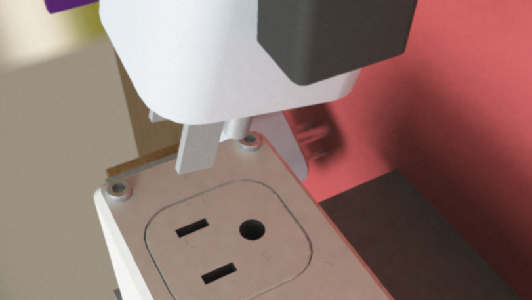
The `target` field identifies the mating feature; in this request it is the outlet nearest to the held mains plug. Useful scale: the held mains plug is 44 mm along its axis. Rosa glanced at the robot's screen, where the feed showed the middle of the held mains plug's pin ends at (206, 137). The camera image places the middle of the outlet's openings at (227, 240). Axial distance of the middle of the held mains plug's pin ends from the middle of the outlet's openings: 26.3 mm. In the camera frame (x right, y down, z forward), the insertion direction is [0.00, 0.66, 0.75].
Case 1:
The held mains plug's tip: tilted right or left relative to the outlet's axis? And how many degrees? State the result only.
Left, 11.9 degrees
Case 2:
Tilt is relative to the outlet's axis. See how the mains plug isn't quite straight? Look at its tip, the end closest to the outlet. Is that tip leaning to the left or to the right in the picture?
Left
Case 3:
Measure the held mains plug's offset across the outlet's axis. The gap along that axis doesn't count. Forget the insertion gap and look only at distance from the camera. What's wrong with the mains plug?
Too far from the camera.
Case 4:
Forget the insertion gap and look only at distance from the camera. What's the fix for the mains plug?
Move it toward the camera.
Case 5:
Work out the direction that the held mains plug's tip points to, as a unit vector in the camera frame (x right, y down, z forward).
[-0.21, 0.65, 0.73]
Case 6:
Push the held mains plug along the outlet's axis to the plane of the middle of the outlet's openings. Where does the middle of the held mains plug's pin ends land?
(211, 226)
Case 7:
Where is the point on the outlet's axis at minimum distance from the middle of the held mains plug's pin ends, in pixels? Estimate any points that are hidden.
(225, 152)
